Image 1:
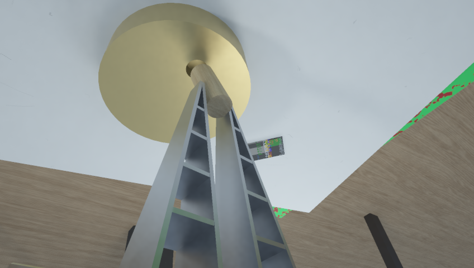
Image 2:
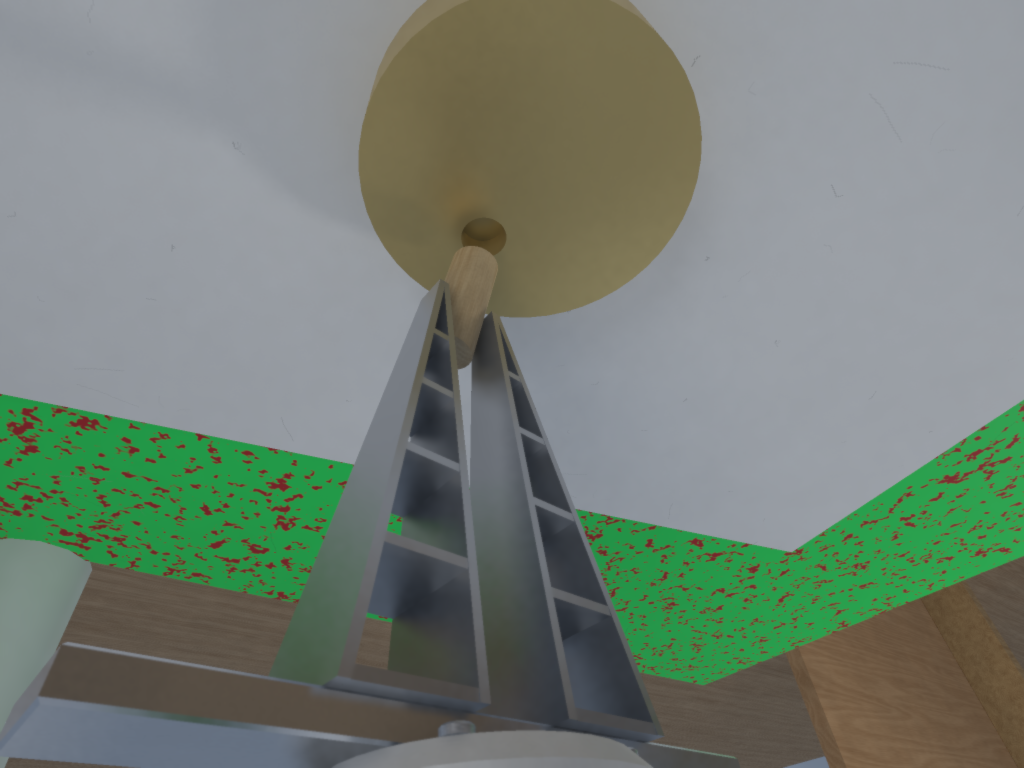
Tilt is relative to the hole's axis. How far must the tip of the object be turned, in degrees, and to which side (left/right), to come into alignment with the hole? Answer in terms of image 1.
13 degrees, right

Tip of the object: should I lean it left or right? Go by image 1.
Right.

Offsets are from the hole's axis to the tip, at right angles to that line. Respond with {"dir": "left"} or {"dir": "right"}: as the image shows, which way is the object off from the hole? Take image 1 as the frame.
{"dir": "right"}

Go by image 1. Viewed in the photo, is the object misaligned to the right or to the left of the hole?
Right

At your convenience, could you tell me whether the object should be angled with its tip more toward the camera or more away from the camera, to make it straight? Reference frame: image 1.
Toward

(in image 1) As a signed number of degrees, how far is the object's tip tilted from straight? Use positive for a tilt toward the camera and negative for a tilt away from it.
-6°

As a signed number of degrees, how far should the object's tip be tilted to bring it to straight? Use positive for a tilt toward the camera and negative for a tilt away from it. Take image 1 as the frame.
+6°

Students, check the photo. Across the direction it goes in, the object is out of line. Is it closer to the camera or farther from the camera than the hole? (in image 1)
Closer

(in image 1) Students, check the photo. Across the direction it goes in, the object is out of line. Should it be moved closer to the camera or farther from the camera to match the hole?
Farther
